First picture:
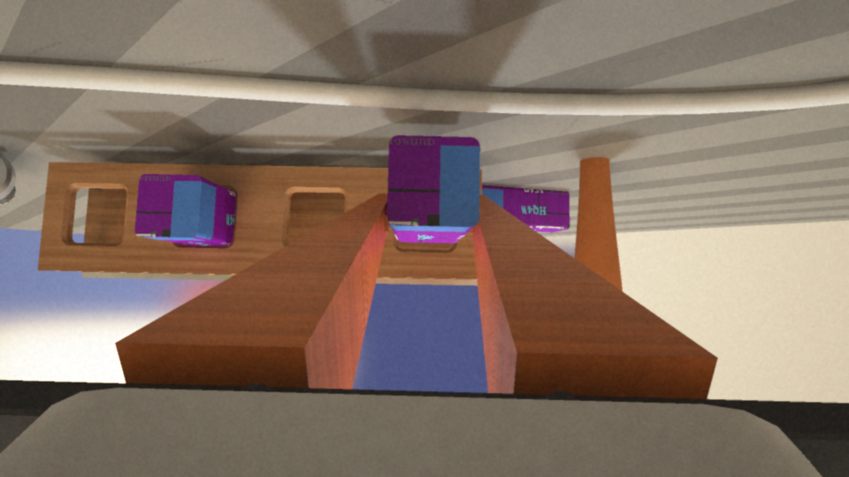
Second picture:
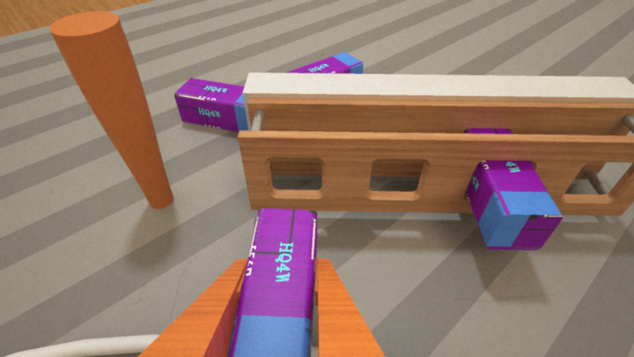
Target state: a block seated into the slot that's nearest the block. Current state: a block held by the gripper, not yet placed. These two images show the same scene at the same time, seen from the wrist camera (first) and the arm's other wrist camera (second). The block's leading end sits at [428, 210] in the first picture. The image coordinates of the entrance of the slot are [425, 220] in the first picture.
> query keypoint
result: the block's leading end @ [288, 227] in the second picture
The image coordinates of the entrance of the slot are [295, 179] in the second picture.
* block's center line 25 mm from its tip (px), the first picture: [430, 199]
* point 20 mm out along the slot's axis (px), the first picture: [425, 213]
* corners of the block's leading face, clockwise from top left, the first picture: [397, 178], [460, 180], [459, 243], [395, 241]
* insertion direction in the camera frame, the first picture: [0.01, 0.11, 0.99]
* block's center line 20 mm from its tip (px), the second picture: [283, 272]
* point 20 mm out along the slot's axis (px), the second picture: [292, 213]
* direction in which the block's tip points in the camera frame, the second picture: [0.04, -0.68, 0.73]
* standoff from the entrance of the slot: 27.7 mm
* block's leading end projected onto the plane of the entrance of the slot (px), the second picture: [293, 179]
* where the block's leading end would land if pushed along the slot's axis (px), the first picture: [428, 220]
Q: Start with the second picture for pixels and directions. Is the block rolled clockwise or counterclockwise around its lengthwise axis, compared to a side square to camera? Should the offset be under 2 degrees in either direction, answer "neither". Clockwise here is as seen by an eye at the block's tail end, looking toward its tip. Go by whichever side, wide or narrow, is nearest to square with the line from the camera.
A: counterclockwise
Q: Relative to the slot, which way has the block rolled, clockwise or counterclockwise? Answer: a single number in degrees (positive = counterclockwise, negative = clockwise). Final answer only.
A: 0.0
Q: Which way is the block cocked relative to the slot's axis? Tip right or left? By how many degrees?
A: right, 1.5 degrees
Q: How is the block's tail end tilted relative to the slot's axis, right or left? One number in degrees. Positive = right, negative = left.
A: -1.5
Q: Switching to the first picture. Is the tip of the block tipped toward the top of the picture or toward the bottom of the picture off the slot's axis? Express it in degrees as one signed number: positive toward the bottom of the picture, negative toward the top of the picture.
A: -0.5
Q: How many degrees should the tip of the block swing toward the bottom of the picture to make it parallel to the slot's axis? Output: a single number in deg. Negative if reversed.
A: +0.5
